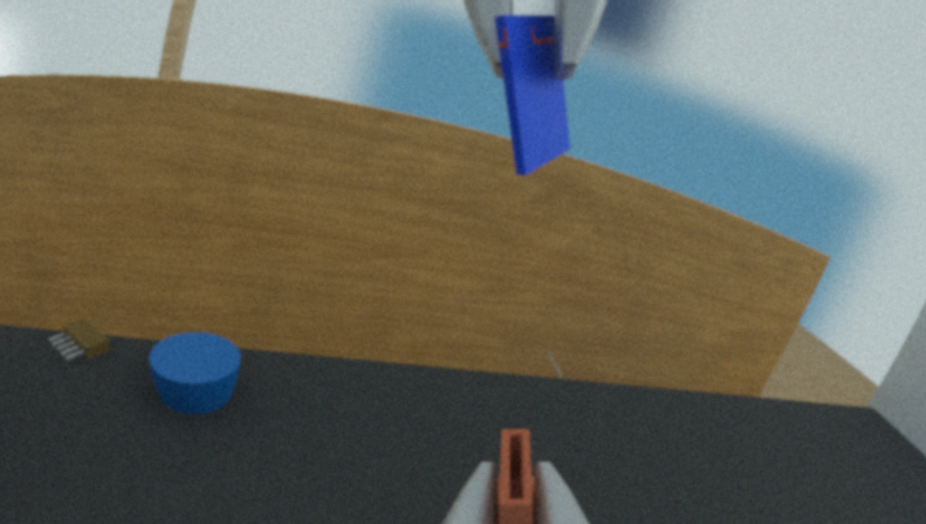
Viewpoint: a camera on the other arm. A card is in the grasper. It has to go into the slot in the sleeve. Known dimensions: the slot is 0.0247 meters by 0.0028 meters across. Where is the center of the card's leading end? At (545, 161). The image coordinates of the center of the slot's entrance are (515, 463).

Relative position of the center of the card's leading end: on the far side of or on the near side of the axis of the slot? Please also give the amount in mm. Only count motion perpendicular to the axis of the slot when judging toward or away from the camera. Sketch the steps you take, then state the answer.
Leading end at (545, 161), slot at (515, 463)
Gap along the axis ≈ 62.6 mm
Pushed straight in, it lands at (541, 416)
Its miss has a component of 46.7 px to the far side
Scale that way ≈ 2.26 px/mm
Offset = 46.7 / 2.26 = 20.7 mm
So: far side, 20.7 mm
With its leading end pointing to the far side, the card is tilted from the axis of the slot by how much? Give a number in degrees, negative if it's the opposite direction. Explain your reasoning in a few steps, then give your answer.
If it were straight, the card would be seen about 87° from end-on
It's seen about 78° from end-on
Its back end leans 87 - 78 = 9° to the near side, so its leading end points to the far side
So: 9
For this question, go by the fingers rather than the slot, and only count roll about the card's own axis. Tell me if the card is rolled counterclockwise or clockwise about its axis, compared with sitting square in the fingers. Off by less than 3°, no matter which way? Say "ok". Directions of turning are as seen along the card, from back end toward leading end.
clockwise
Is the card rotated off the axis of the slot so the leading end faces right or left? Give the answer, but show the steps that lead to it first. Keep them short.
Leading end at (545, 161)
30 mm back along its center line: (528, 24)
If it were straight, that would be at (546, 26)
The difference has a component of 17.8 px left
At about 4.88 px/mm, that's 17.8 / 4.88 = 3.6 mm
Its back end leans asin(3.6 / 30) = 7° that way, so its leading end points right
So: right
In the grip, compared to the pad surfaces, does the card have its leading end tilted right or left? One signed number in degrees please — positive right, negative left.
7
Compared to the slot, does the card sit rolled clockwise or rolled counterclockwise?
clockwise
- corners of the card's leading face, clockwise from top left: (516, 175), (562, 149), (570, 149), (525, 175)
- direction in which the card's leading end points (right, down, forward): [0.13, 0.81, 0.57]
